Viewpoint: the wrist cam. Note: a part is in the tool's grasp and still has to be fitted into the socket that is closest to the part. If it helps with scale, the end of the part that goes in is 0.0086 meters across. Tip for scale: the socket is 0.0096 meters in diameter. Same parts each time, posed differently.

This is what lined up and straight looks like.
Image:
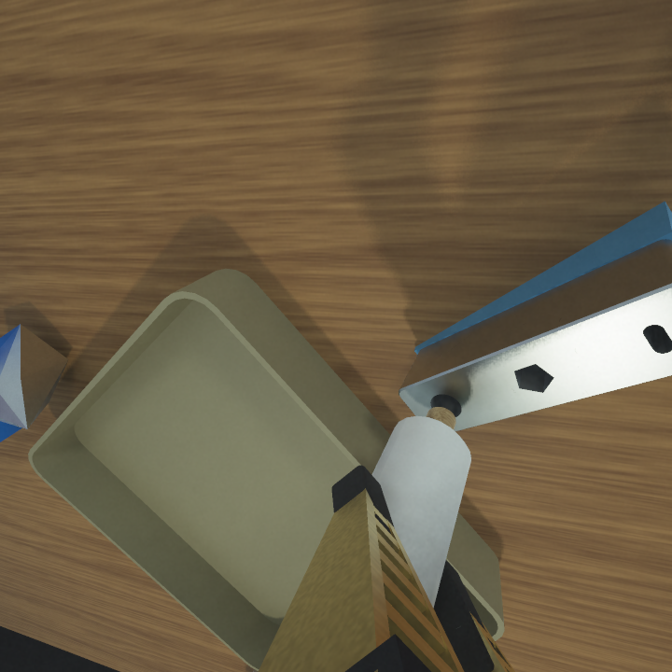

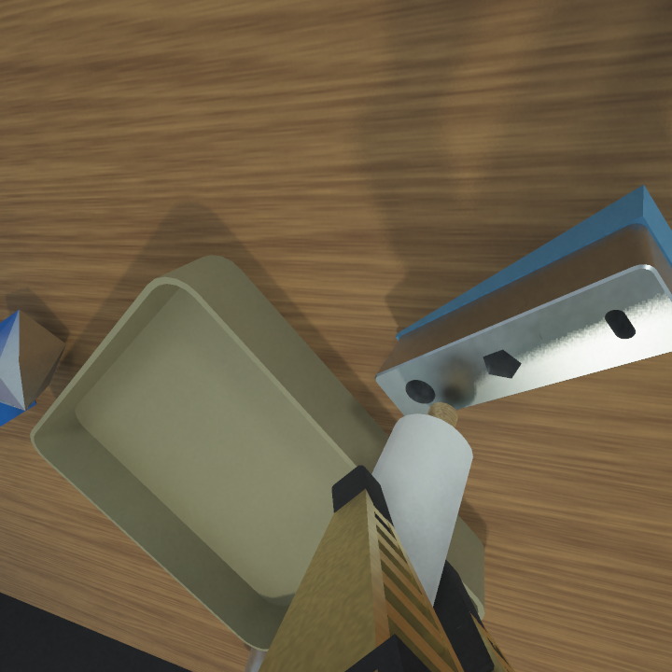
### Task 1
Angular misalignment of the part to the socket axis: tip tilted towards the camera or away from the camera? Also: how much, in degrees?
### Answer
1° towards
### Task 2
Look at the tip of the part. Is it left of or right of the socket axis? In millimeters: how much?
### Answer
8.8 mm right
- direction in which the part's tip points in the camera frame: [0.45, -0.57, 0.69]

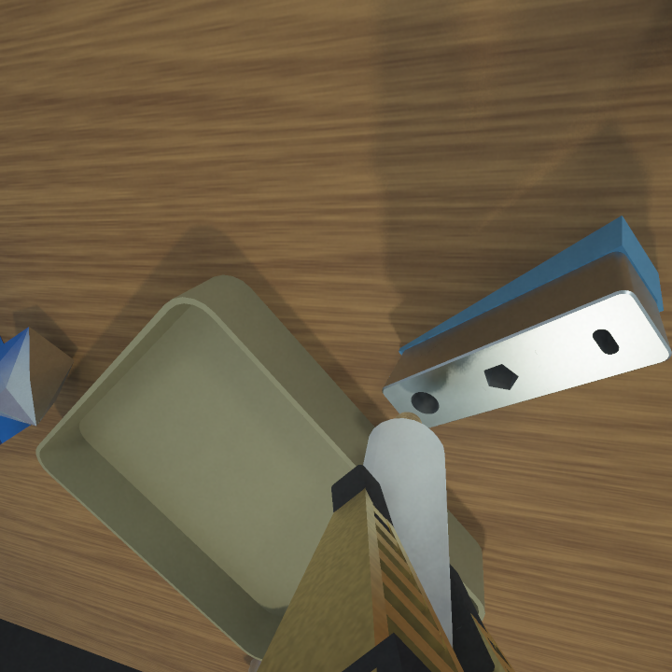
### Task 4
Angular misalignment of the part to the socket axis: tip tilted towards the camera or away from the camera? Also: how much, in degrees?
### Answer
11° away
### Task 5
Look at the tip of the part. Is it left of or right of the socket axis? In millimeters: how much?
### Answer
2.4 mm left
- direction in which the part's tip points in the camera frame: [0.21, -0.44, 0.87]

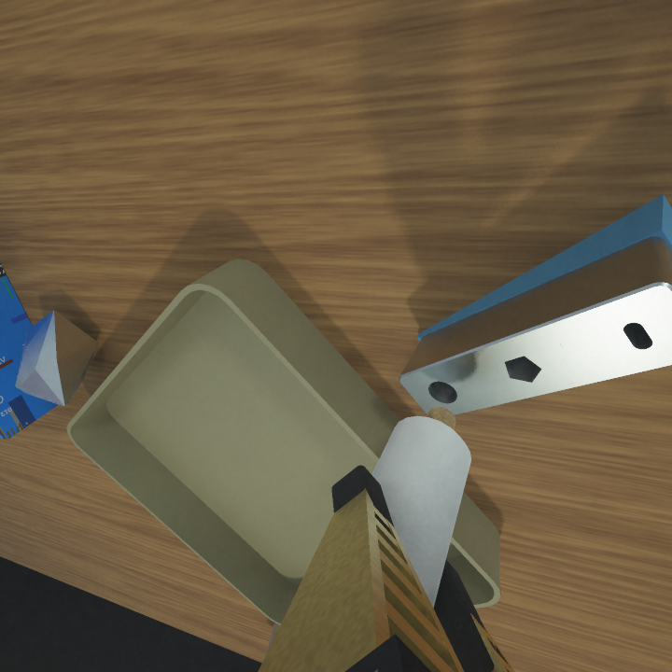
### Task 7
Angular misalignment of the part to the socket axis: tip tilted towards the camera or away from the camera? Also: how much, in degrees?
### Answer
5° away
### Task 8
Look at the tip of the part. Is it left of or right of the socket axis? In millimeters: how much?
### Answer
2.8 mm right
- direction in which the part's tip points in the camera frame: [0.44, -0.53, 0.72]

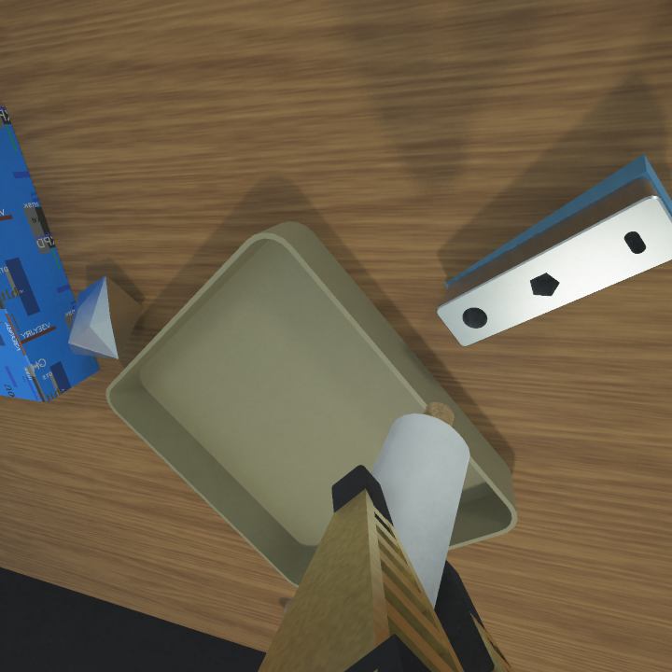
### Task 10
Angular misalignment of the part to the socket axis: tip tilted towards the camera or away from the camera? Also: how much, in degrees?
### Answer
2° towards
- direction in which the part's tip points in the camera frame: [0.42, -0.57, 0.70]

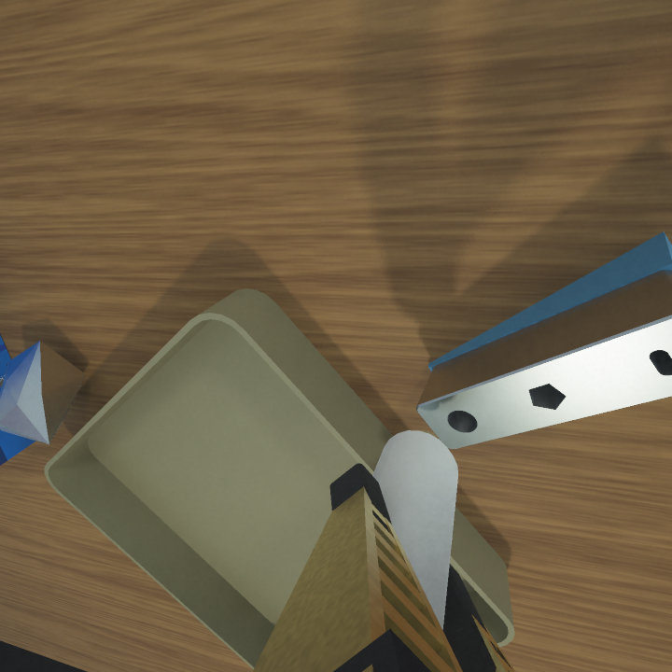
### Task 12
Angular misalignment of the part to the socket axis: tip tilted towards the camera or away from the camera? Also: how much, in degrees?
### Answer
15° away
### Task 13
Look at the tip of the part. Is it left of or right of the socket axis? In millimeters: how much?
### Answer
8.9 mm left
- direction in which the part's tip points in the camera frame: [0.34, -0.30, 0.89]

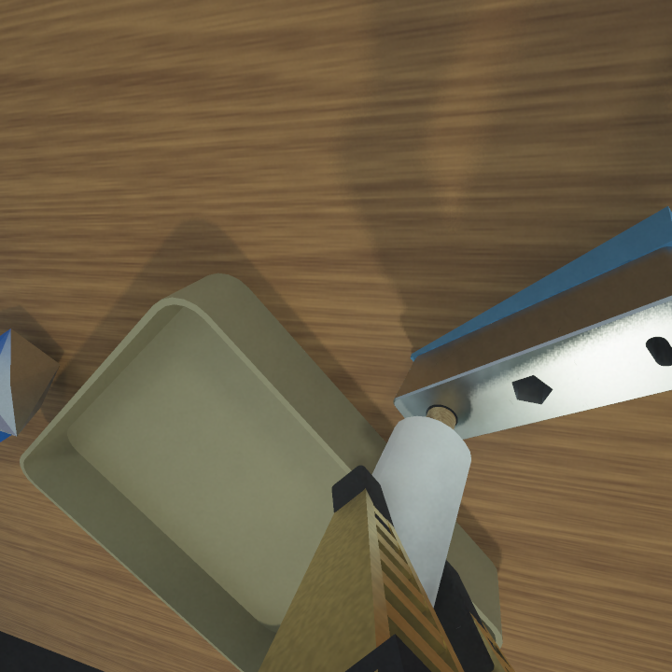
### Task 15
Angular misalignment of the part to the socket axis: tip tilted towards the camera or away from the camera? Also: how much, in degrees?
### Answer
0°
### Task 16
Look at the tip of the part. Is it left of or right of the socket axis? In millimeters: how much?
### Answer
0.1 mm right
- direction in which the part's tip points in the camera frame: [0.44, -0.53, 0.72]

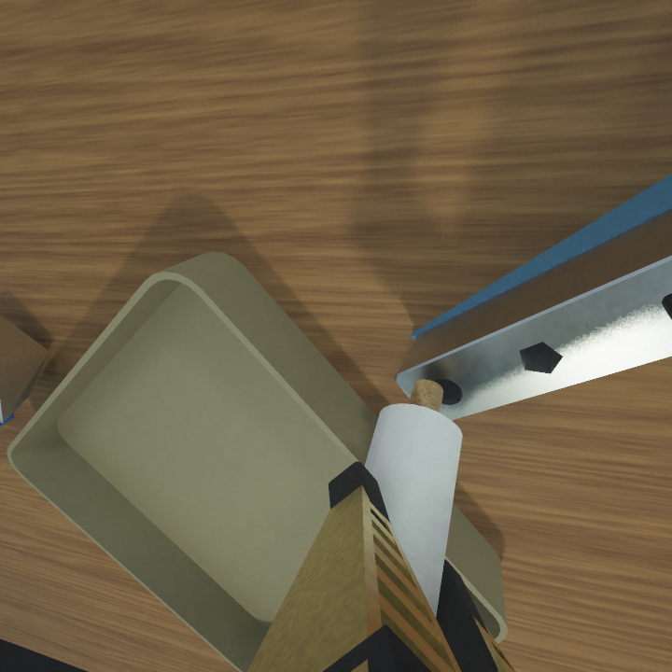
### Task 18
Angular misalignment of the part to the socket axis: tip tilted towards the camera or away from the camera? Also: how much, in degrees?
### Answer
16° towards
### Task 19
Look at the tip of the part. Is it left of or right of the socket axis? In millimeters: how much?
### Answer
4.9 mm left
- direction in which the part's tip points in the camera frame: [0.31, -0.76, 0.56]
